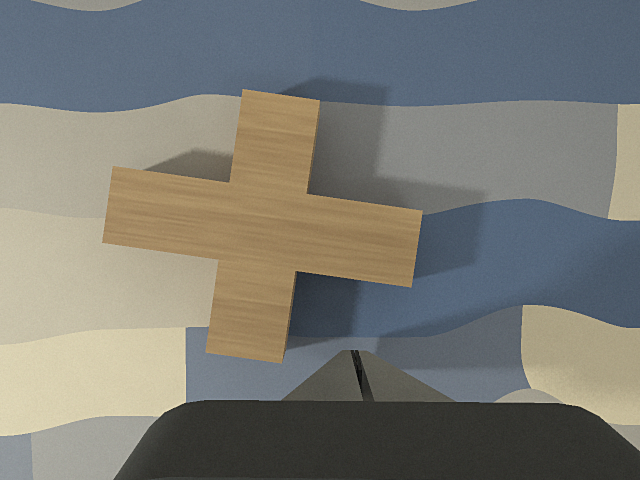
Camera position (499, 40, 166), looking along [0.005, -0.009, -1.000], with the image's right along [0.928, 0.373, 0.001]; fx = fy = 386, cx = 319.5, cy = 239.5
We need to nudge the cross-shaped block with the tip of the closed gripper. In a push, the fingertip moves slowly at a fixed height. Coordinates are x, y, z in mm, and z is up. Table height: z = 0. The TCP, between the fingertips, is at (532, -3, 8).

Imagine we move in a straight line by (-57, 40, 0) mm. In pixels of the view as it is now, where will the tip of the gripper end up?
(261, 223)

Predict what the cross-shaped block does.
It slides along with almost no turn.
